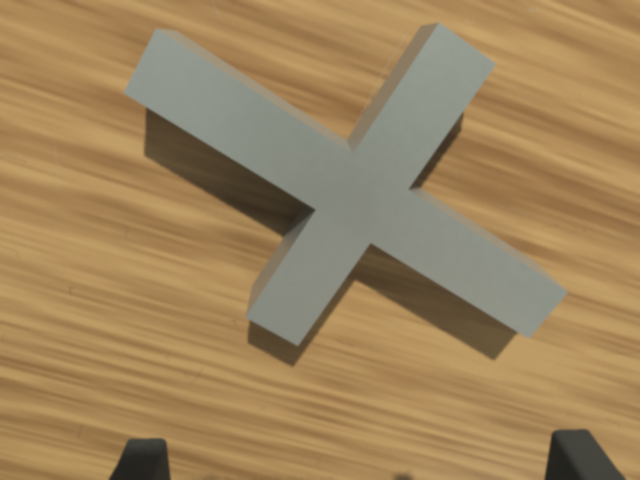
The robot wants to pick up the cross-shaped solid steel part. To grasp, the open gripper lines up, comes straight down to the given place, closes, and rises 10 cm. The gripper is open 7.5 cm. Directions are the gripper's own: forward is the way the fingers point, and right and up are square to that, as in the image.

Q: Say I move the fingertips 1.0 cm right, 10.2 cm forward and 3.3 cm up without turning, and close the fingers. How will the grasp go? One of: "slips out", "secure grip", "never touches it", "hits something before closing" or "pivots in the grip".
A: secure grip
